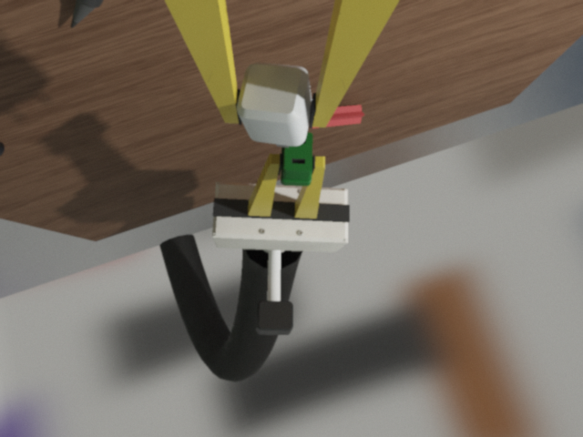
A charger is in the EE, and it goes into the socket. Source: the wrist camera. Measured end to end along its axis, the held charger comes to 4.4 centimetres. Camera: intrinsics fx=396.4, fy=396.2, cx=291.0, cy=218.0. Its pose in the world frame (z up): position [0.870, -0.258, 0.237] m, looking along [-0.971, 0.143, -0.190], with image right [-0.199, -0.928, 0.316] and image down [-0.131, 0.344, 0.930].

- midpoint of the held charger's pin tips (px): [285, 134]
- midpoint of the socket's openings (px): [298, 151]
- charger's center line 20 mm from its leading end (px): [279, 116]
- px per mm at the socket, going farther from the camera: 1.6
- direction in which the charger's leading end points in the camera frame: [0.12, 0.24, 0.96]
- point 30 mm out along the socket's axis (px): [303, 126]
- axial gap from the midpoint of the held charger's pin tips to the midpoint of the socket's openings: 23.7 mm
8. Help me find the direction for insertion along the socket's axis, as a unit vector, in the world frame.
[-0.96, 0.27, 0.02]
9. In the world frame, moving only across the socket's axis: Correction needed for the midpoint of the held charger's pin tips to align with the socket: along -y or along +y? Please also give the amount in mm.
8.4 mm -y
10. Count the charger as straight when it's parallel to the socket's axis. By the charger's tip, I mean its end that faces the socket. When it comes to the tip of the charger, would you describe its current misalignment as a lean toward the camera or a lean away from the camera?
Away
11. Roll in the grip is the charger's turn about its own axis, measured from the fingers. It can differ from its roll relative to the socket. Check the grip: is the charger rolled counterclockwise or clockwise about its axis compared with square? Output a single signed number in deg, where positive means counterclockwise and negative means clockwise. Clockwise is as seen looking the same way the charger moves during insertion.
-10
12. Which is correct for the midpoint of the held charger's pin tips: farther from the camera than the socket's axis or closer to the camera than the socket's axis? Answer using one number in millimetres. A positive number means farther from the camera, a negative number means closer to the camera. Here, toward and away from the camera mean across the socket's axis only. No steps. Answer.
-2.6
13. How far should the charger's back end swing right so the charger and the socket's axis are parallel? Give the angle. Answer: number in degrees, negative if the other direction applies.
+10
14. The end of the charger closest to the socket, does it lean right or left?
It leans right.
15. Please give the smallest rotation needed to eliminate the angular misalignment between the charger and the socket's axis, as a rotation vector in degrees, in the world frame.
[-1, -3, -10]
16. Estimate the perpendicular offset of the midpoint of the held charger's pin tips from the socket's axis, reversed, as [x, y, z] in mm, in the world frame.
[-2.3, -8.4, 1.3]
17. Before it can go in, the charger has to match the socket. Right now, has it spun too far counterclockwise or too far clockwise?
clockwise
